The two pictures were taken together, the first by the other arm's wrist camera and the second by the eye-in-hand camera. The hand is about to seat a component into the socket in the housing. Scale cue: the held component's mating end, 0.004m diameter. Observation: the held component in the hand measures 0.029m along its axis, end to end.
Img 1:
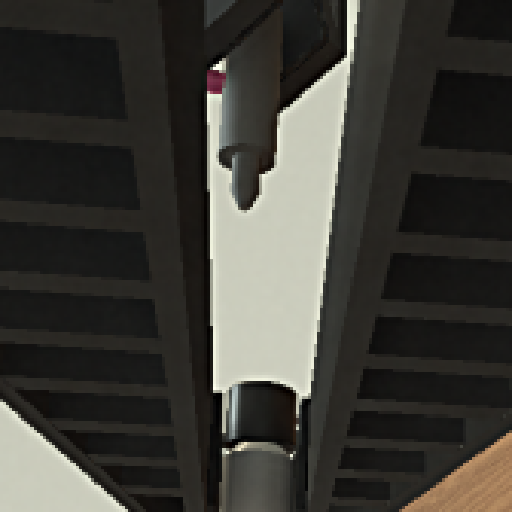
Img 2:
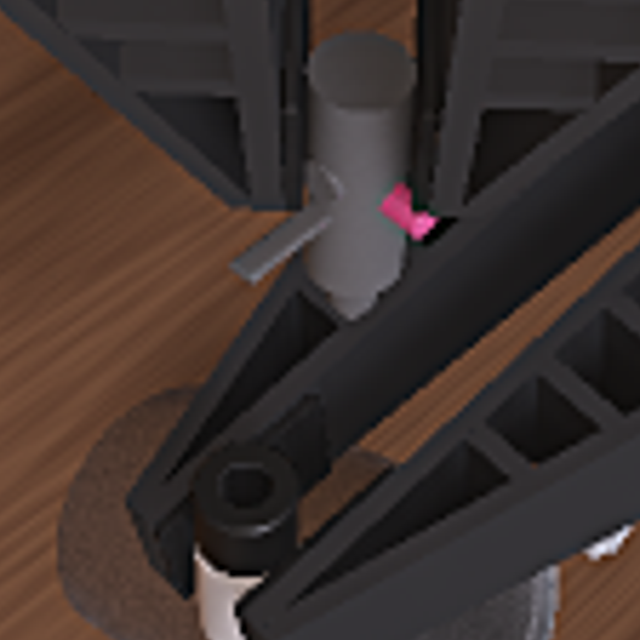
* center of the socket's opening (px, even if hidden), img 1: (262, 391)
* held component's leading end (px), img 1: (244, 208)
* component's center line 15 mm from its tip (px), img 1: (250, 107)
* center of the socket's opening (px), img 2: (245, 485)
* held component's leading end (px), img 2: (351, 310)
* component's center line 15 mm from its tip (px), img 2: (356, 195)
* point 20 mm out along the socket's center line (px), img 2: (241, 357)
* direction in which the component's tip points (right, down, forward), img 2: [-0.12, 0.61, 0.78]
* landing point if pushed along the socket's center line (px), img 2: (346, 458)
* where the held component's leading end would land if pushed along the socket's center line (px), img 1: (233, 367)
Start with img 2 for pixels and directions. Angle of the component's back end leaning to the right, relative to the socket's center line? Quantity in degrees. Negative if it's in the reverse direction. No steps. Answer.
0
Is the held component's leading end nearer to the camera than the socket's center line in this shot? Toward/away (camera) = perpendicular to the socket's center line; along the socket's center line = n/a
no
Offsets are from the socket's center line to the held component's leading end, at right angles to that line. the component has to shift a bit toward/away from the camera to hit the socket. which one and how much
toward, 2.7 mm
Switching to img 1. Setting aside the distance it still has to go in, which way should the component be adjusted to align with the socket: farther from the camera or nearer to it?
Farther
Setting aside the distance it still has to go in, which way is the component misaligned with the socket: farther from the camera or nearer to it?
Nearer
